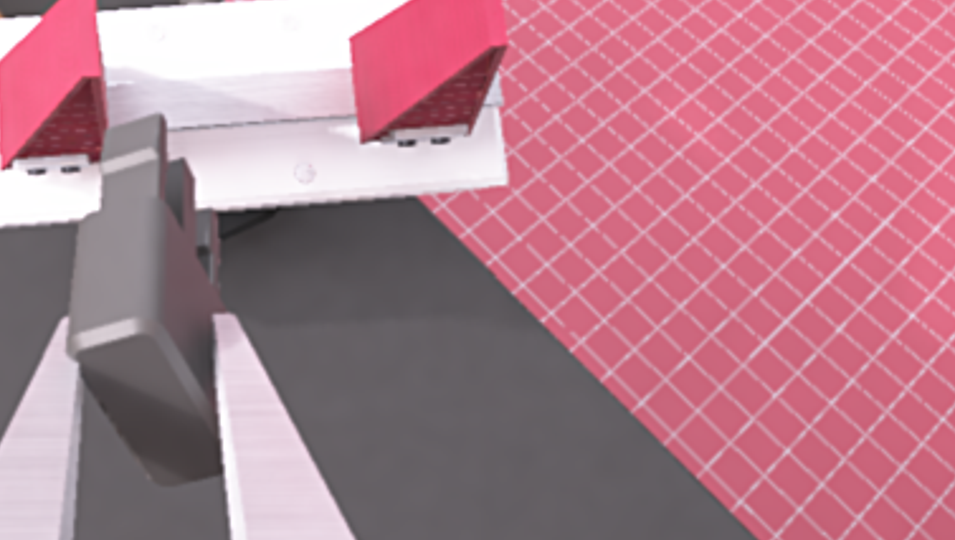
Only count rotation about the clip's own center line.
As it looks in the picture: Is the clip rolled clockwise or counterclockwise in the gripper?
counterclockwise
